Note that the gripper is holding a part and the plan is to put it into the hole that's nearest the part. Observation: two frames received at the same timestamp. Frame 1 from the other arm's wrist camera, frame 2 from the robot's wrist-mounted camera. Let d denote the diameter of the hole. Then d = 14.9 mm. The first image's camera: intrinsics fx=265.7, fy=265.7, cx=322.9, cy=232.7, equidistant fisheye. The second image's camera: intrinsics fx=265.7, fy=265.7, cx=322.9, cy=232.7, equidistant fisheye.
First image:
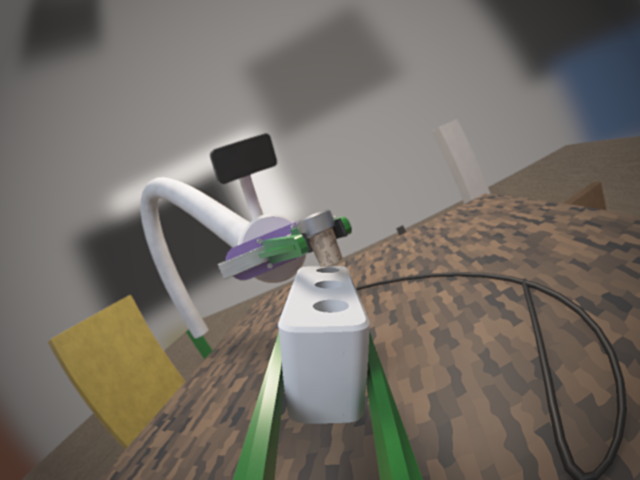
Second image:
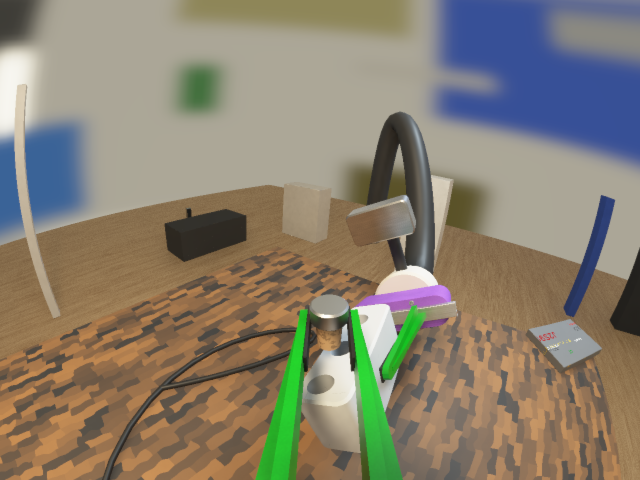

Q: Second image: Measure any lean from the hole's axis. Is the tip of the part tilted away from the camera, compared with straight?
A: Yes
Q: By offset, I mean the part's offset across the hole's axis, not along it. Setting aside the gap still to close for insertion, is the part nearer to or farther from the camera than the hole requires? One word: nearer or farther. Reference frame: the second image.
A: nearer
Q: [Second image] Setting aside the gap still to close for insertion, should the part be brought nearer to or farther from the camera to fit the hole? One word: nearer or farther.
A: farther
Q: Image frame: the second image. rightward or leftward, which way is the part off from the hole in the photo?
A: leftward
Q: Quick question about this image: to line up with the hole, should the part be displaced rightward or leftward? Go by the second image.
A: It should be displaced rightward.
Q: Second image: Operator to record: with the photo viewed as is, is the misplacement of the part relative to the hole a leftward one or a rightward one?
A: Leftward
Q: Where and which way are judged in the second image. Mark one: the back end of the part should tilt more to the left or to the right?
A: left
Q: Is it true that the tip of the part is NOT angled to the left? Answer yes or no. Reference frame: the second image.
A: no
